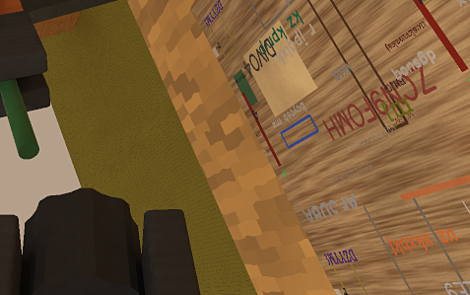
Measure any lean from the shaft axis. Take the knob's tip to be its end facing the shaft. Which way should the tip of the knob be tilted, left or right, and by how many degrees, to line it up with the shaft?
Left, 16.1 degrees

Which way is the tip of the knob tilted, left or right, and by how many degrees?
Right, 16.1 degrees

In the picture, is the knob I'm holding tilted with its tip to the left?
No

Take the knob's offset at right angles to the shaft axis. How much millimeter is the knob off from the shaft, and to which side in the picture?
6 mm to the right

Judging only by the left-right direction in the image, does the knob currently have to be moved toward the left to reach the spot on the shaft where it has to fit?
Yes

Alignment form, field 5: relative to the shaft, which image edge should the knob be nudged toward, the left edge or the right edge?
Left edge

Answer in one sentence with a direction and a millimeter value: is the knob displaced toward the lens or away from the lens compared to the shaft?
It is displaced 2 mm toward the lens.
